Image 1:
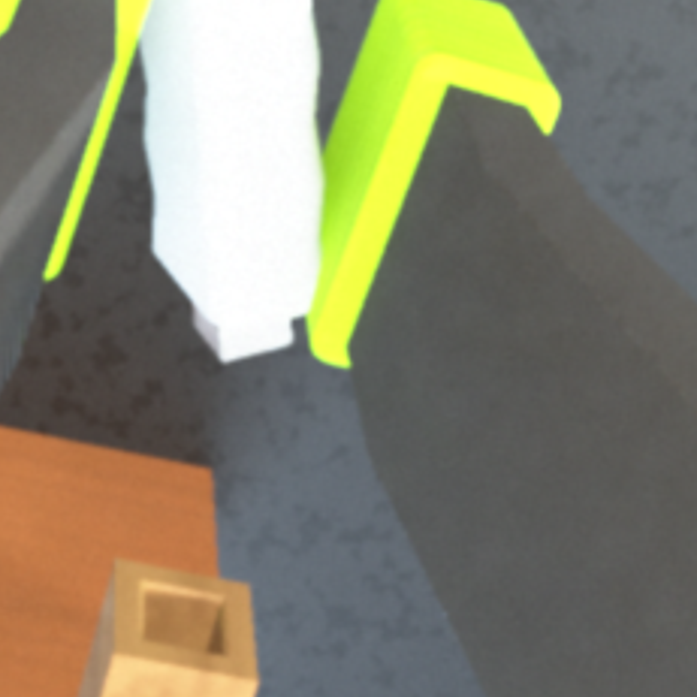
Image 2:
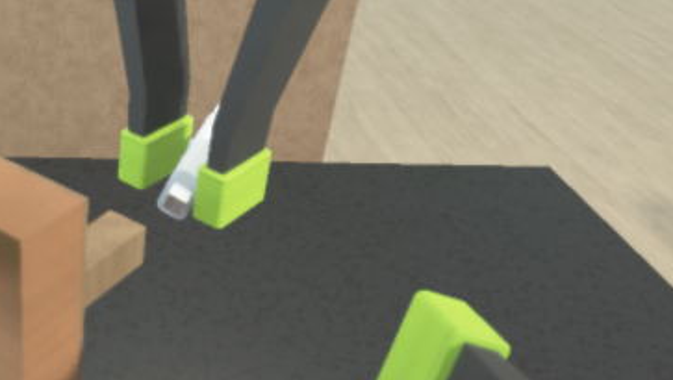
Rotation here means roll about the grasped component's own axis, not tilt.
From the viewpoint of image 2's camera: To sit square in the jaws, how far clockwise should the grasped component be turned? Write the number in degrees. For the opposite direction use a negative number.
-20

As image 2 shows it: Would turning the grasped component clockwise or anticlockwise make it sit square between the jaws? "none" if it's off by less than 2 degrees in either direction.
anticlockwise

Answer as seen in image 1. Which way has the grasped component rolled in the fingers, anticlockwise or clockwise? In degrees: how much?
anticlockwise, 20 degrees
